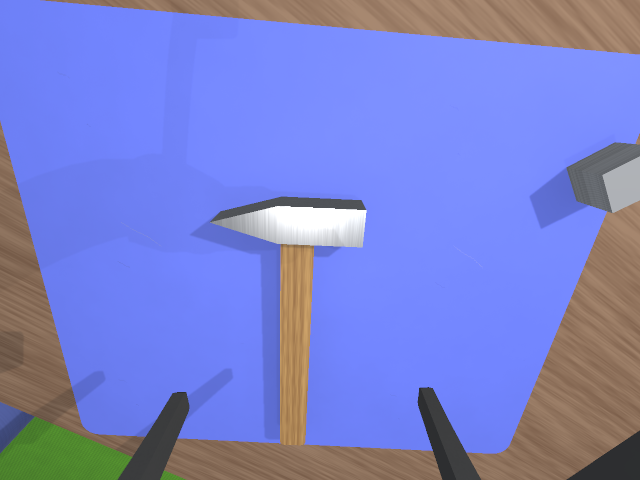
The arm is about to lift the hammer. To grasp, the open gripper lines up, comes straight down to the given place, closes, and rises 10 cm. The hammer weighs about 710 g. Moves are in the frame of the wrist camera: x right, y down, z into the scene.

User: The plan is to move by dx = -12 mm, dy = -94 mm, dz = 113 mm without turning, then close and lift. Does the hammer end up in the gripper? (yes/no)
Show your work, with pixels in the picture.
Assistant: Open fingertips: (230, 216) and (361, 213)
Their height above the table: 5 mm
Way in: a finger hits the hammer at (222, 226).
Answer: no
